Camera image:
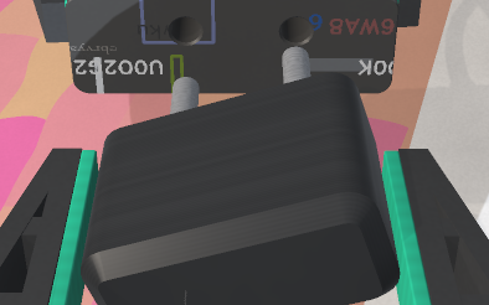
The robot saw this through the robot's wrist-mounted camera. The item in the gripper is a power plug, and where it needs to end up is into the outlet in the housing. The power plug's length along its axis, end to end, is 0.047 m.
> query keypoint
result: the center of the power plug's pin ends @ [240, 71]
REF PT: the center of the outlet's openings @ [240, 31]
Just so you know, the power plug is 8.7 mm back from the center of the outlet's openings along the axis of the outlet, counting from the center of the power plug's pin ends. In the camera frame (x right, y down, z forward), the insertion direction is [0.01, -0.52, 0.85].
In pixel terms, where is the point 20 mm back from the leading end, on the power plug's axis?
[240, 149]
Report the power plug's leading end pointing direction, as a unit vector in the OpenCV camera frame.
[0.01, -0.52, 0.85]
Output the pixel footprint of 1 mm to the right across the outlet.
5.8
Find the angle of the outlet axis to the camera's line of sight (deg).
33
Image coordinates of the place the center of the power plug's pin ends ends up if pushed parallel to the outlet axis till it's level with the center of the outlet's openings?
[240, 42]
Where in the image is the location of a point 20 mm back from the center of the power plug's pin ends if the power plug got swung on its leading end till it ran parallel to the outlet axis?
[240, 149]
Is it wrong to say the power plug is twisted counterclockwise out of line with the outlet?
No
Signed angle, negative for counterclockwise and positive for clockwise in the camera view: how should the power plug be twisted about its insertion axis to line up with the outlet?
18°
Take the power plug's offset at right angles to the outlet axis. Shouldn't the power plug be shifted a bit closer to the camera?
Yes
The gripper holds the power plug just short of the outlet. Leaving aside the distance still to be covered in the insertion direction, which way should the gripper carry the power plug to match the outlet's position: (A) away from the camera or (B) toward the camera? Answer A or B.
B
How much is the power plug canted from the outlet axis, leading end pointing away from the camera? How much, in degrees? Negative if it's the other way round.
0
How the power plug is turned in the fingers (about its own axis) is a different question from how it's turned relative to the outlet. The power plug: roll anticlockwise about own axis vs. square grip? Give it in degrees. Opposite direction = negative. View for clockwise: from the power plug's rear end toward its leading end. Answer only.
18
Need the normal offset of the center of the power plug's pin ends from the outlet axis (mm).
2.2
